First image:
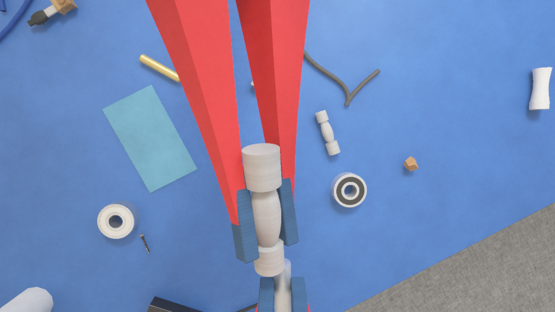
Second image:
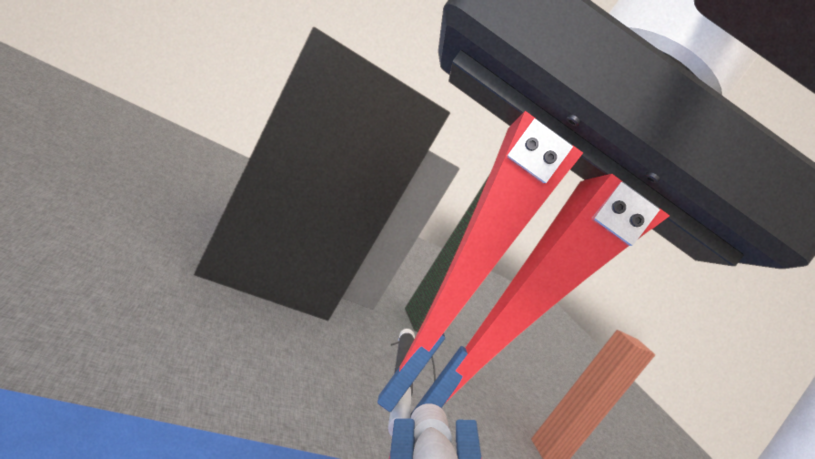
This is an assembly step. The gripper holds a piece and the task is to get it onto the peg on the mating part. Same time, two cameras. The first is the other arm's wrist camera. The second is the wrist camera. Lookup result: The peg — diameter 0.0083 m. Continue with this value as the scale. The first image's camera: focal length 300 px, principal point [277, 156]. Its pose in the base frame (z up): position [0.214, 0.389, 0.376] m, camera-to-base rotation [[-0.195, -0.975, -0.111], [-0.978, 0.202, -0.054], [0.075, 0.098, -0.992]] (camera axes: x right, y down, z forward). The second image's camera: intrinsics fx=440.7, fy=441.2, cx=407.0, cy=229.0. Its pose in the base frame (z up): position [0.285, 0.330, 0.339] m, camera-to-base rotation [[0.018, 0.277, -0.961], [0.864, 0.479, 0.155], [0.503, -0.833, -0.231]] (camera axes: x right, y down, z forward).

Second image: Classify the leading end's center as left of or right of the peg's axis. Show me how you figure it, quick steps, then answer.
Leading end at [428, 421], peg at [399, 428]
Gap along the axis ≈ 6.5 mm
Pushed straight on, it lands at [428, 413]
Its miss has a component of 28.8 px right
Scale that way ≈ 2.65 px/mm
Offset = 28.8 / 2.65 = 10.9 mm
So: right
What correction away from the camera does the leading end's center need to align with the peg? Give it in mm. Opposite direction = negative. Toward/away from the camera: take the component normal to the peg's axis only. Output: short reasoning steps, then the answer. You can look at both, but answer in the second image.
The second image: leading end at [428, 421], peg at [399, 428]
The first image: leading end at [269, 266], peg at [282, 263]
Let g be the gap along the axis, d the offset away from the second image's camera, and s the offset to the right in the second image
s ≈ 10.9 mm
In the second image it looks -3.0 mm out along the axis: 0.43 g + 0.9 d - 0.06 s = -3.0
In the first image it looks -1.4 mm out along the axis: 0.8 g + 0.49 d - 0.35 s = -1.4
Solving: g = 6.5 mm, d = -5.7 mm
So: 5.7
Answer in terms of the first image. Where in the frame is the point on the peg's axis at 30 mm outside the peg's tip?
[281, 207]
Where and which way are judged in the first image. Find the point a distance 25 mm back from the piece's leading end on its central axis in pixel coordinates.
[266, 217]
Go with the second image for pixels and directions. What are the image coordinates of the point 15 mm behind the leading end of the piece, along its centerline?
[432, 442]
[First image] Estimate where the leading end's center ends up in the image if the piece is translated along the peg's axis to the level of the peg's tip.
[270, 278]
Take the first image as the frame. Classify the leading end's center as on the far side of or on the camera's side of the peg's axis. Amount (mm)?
10.9 mm to the camera's side
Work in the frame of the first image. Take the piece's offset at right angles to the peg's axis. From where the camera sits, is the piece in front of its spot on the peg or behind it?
in front
